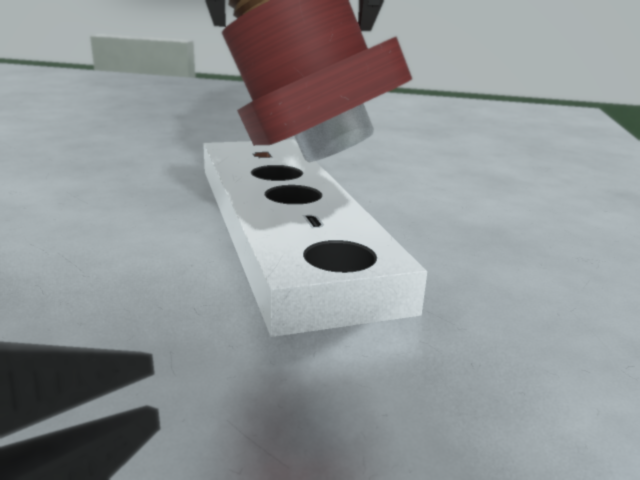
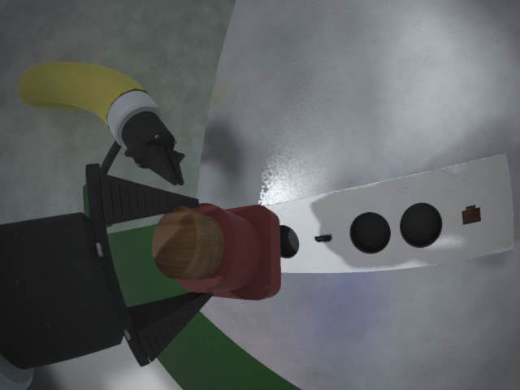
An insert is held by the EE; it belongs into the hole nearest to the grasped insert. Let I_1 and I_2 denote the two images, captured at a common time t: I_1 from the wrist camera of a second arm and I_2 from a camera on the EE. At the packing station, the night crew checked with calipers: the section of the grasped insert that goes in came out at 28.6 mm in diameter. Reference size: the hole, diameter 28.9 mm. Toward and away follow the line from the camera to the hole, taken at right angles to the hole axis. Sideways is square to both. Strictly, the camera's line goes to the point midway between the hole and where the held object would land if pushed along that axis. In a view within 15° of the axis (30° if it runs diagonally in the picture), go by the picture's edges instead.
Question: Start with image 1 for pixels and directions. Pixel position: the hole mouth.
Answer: (340, 255)
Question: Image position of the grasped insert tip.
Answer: (340, 147)
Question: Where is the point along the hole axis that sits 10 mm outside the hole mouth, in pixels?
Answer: (341, 233)
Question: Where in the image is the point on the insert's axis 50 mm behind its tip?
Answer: (285, 18)
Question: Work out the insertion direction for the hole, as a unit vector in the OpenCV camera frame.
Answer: [-0.04, 0.91, 0.42]
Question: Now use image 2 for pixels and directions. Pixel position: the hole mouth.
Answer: (283, 242)
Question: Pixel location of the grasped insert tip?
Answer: (248, 256)
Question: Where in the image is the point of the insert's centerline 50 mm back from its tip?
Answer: (202, 247)
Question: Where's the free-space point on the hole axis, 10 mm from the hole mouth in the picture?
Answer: (277, 245)
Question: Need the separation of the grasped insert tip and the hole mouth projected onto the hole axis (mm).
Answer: 46 mm
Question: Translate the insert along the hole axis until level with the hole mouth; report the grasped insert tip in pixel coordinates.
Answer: (283, 239)
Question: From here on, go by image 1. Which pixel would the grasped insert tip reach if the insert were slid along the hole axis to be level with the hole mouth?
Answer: (334, 255)
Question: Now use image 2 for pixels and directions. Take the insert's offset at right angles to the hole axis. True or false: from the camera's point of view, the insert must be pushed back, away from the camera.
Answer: True
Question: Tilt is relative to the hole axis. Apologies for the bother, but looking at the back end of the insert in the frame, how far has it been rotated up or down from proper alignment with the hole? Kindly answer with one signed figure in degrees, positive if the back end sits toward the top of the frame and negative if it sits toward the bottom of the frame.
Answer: +15.8°
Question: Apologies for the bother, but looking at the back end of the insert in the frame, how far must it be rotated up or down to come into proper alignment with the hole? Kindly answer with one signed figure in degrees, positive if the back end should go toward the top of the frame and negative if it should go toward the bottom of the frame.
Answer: -15.8°
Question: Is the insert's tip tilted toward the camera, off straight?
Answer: No.
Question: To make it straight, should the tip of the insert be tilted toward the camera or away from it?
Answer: The tip should be tilted 22.6° toward the camera.
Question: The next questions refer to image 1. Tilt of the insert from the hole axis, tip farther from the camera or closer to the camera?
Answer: Closer
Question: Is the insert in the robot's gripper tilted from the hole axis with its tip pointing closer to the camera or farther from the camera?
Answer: Closer
